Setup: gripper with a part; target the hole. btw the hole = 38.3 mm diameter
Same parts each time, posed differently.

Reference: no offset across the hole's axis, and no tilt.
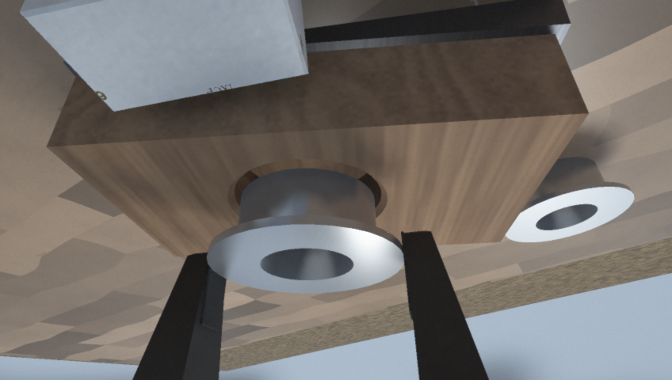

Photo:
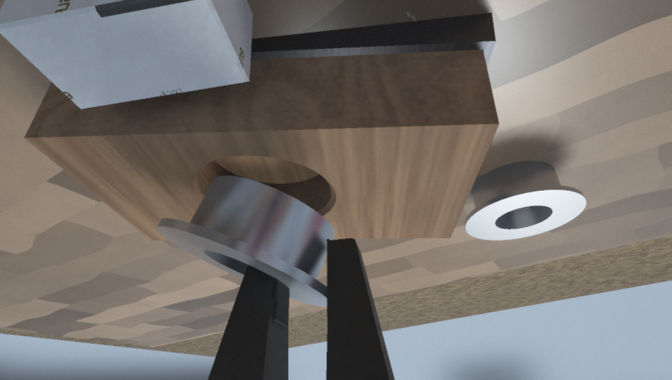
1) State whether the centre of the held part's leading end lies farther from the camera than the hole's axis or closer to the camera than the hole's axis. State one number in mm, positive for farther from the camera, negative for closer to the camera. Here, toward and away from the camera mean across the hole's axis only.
-7.5
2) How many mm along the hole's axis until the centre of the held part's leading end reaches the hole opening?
8.0 mm

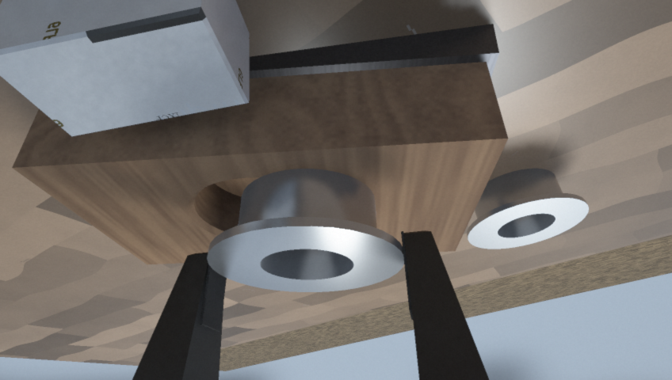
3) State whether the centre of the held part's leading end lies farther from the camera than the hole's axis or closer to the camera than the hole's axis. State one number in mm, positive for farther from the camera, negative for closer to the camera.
-9.6
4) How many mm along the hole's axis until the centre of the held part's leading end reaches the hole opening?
0.4 mm

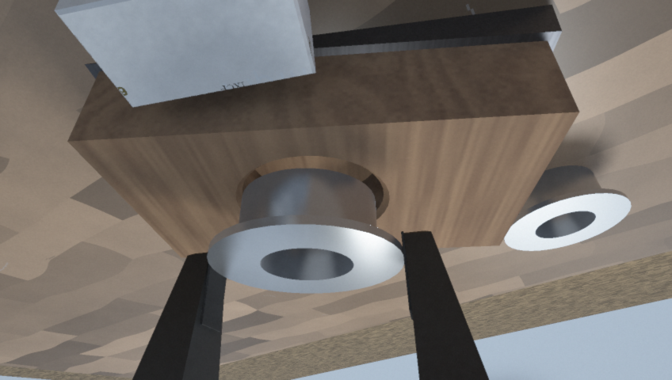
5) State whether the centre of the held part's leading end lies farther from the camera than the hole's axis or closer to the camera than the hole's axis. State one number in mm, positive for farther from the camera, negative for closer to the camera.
-3.3
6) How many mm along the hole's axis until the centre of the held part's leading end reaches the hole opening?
2.5 mm
